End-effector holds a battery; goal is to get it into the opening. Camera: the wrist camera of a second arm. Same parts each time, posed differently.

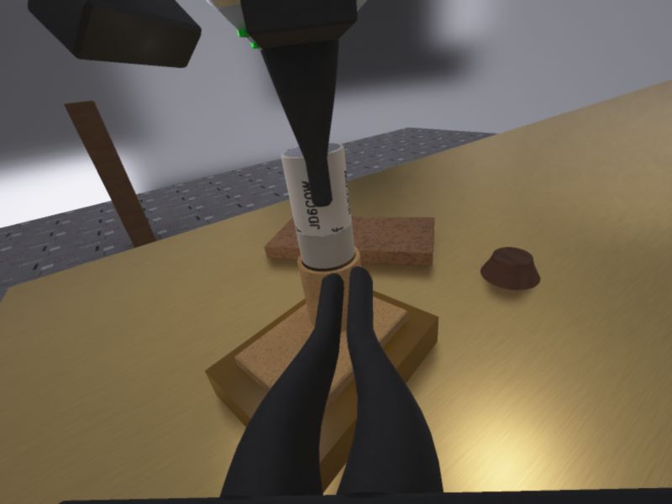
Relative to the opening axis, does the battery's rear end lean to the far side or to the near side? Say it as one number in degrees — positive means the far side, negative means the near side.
0.0
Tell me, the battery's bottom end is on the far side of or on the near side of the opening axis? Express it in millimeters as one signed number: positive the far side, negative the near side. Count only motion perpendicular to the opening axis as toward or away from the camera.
0.0
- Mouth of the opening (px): [328, 256]
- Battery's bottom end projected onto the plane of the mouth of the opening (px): [328, 256]

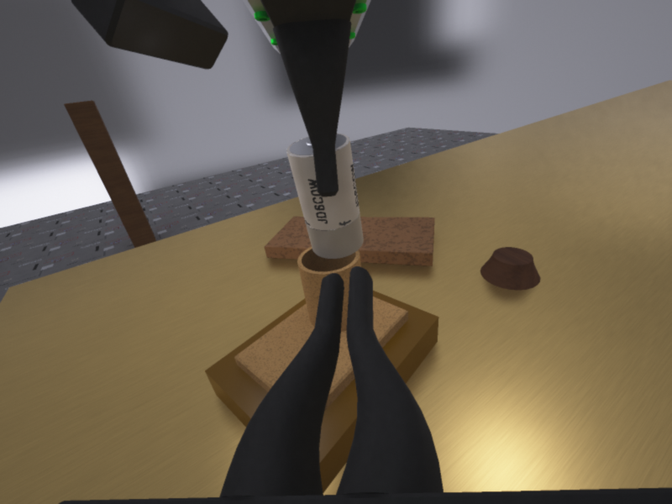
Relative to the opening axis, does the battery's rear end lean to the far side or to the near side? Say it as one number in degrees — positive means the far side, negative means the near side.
-7.9
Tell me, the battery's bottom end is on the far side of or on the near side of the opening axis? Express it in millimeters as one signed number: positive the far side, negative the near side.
5.8
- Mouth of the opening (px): [328, 256]
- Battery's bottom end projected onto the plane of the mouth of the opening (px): [338, 249]

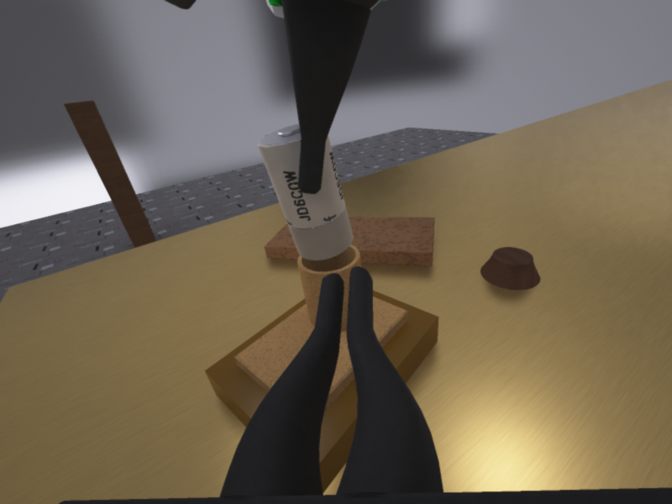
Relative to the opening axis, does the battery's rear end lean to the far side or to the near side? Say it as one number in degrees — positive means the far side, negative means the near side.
-5.4
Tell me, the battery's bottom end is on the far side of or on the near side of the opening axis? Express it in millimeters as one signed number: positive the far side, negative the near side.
-5.6
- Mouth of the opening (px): [328, 256]
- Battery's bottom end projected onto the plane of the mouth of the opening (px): [328, 262]

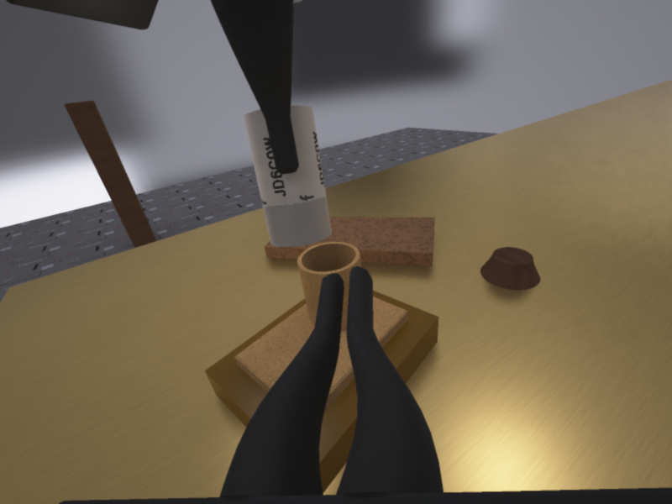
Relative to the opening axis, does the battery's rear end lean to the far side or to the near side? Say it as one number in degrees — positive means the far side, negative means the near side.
11.3
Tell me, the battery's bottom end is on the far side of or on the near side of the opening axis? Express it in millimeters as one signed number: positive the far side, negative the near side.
-11.9
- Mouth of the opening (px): [328, 256]
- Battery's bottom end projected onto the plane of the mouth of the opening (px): [308, 273]

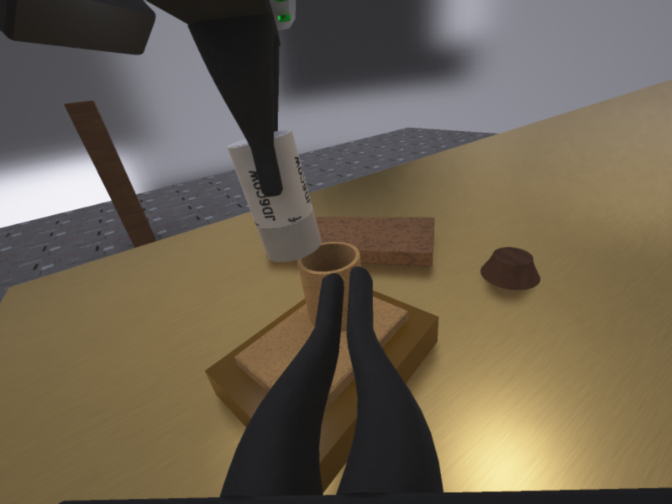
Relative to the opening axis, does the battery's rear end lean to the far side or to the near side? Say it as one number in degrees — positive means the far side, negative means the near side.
1.7
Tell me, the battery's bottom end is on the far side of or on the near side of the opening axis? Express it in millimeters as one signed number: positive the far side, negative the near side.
-1.3
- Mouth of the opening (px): [328, 256]
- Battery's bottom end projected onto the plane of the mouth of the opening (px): [297, 263]

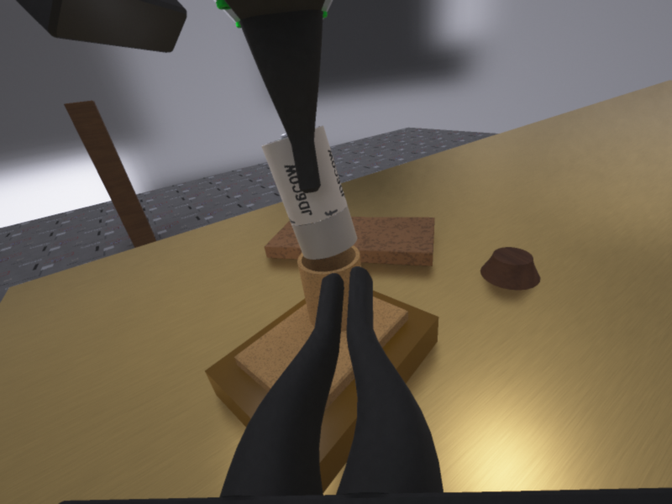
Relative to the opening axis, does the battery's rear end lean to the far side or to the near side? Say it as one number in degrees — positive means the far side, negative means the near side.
6.7
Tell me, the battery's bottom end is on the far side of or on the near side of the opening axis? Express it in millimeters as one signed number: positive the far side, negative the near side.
-5.8
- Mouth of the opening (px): [328, 256]
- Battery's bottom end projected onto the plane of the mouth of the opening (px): [332, 262]

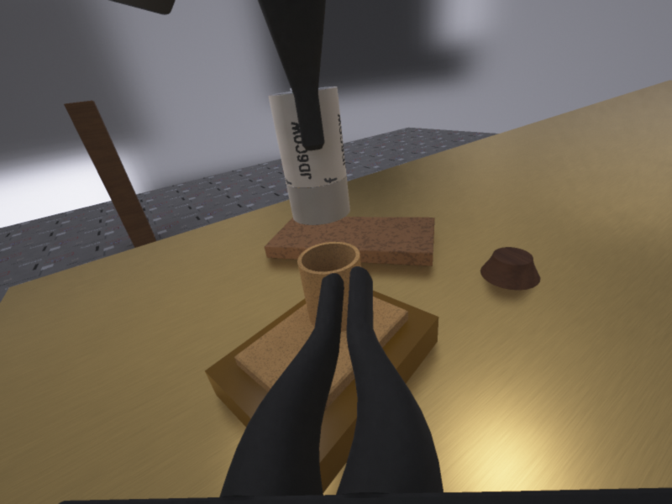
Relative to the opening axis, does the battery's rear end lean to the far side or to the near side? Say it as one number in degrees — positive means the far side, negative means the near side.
0.0
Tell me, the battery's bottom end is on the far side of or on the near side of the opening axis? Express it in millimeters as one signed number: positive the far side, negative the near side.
0.1
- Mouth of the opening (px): [328, 256]
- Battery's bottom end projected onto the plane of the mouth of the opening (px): [328, 256]

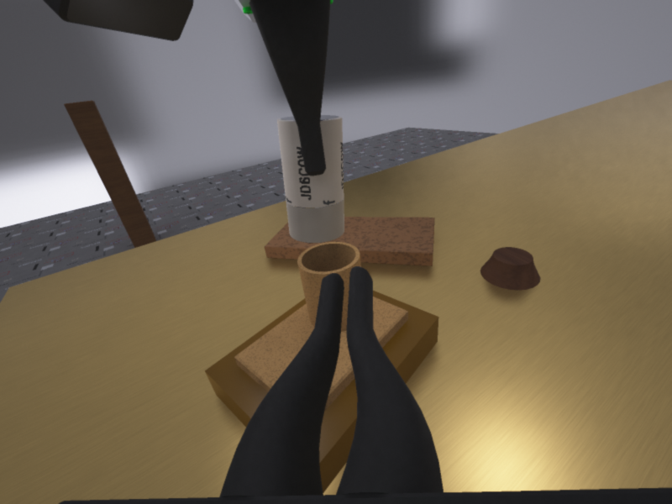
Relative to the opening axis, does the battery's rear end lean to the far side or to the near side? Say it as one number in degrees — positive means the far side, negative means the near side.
1.0
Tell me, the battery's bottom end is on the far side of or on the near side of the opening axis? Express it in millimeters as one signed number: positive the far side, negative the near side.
2.5
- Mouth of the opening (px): [328, 256]
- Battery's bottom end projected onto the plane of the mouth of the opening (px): [321, 255]
